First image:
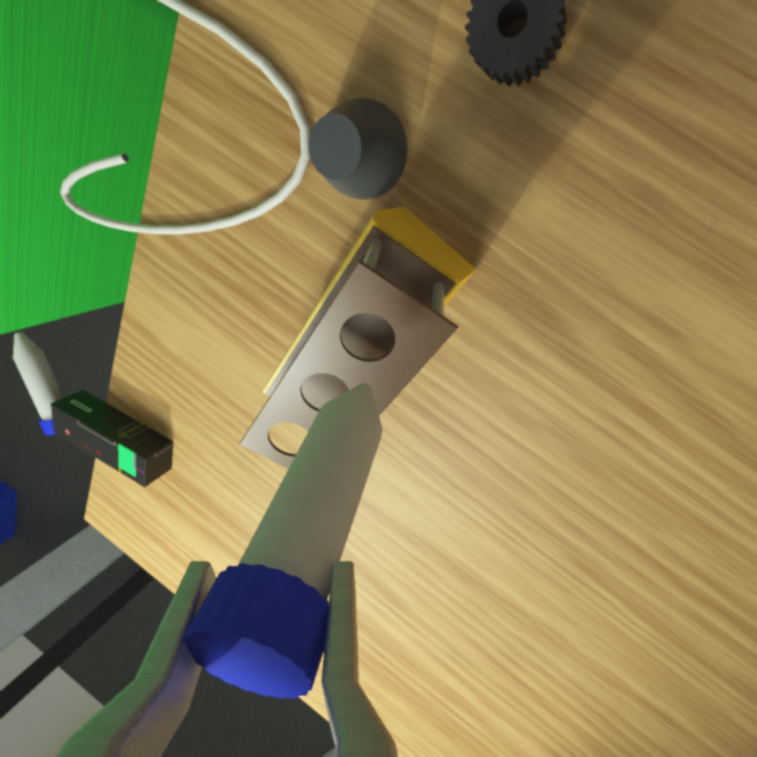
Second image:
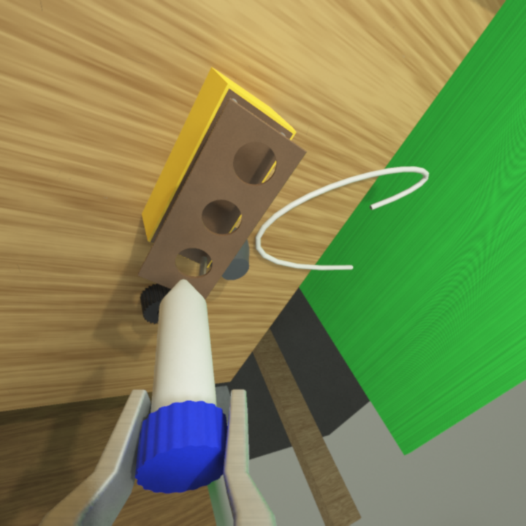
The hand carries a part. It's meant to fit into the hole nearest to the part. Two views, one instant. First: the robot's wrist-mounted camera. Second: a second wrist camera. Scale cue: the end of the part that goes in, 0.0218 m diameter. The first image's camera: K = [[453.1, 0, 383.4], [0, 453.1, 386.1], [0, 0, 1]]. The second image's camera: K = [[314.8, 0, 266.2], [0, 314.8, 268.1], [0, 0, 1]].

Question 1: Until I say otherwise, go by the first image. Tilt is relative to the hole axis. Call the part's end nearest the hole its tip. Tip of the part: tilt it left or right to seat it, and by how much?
Left by 6°
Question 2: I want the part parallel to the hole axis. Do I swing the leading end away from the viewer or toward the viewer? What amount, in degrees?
away, 2 degrees
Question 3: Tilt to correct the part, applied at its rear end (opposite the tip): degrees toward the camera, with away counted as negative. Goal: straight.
2°
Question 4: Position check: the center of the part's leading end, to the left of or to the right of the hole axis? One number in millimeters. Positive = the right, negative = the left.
3.7
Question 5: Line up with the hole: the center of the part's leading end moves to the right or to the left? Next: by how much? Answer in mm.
left, 3.7 mm
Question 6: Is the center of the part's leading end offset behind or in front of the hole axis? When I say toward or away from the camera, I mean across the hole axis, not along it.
behind
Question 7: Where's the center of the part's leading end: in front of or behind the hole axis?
behind
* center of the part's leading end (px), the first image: (364, 389)
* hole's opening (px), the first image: (367, 338)
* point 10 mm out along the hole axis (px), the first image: (364, 351)
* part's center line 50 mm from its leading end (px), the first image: (318, 498)
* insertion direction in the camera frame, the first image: [0.10, -0.59, 0.80]
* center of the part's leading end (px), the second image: (183, 283)
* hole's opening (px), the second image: (193, 263)
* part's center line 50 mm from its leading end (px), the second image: (184, 357)
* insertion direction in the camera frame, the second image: [-0.10, -0.57, 0.81]
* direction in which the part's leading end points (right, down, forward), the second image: [-0.22, -0.55, 0.80]
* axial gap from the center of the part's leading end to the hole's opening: 26.7 mm
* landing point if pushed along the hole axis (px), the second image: (188, 256)
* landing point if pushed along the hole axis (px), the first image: (374, 350)
